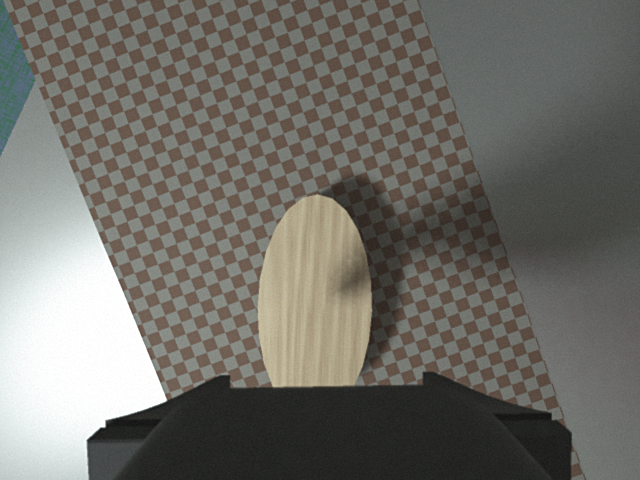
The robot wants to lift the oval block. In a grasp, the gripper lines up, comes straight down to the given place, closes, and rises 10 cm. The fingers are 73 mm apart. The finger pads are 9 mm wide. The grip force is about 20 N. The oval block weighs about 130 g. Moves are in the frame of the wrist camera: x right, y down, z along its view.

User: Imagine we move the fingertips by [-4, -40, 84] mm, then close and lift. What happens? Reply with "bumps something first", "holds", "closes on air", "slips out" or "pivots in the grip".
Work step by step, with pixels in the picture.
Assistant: Open fingertips: [259, 264] and [374, 262]
Their height above the table: 7 mm
Way in: clear.
The fingers overlap it by 26 mm from their tips.
Width at the pads: 61 mm
Once gripped, the pads press on it head-on.
Weight: about 130 g
Center of mass: [315, 302], 22 mm horizontally from the middle of where it's gripped
The pads can hold that.
Answer: holds

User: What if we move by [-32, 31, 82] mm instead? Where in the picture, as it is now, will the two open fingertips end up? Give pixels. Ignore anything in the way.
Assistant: [215, 376] and [331, 374]

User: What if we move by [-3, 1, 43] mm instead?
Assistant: [247, 351] and [390, 348]

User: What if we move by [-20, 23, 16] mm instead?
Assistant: [194, 422] and [364, 419]
